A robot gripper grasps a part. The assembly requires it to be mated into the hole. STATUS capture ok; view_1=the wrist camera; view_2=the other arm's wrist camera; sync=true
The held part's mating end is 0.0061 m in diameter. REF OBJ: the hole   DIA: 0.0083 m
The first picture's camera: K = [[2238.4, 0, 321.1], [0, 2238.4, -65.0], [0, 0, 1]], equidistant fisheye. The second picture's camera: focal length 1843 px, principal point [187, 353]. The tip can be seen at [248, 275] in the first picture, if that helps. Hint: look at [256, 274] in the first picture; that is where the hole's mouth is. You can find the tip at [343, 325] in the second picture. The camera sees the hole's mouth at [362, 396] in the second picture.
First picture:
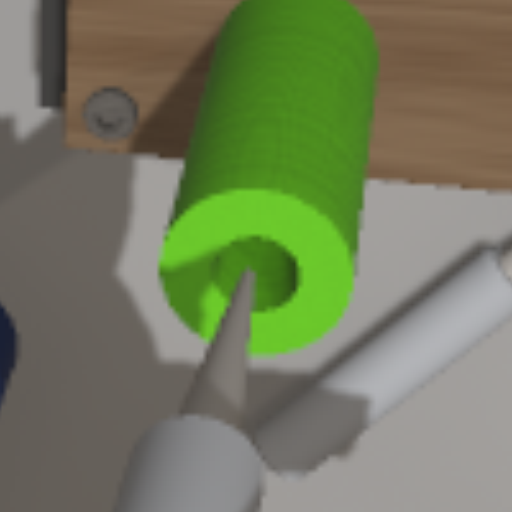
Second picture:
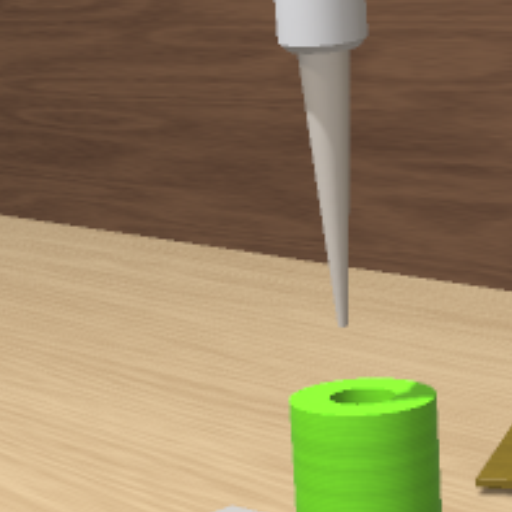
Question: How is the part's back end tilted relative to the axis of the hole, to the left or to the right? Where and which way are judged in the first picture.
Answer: Left
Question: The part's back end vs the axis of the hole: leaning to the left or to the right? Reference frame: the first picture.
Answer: Left
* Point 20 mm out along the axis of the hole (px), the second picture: [354, 237]
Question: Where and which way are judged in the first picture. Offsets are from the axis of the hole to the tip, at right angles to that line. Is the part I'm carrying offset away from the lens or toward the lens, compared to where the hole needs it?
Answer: It's offset toward the lens.
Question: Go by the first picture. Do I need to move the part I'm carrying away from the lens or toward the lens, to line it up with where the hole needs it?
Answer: I need to move it away from the lens.
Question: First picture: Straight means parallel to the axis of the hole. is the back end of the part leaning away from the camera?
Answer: no
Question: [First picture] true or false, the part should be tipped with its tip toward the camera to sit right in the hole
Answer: true
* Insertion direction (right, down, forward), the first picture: [0.07, -0.39, 0.92]
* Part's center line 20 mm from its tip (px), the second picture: [331, 163]
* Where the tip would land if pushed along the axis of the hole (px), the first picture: [259, 217]
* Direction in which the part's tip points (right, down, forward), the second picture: [0.09, 0.94, 0.31]
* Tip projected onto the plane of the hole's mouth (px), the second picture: [347, 409]
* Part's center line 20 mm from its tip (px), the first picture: [220, 382]
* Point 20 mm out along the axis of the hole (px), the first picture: [233, 394]
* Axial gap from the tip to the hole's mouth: 10.4 mm
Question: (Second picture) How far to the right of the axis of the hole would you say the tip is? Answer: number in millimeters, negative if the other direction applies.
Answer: -1.9
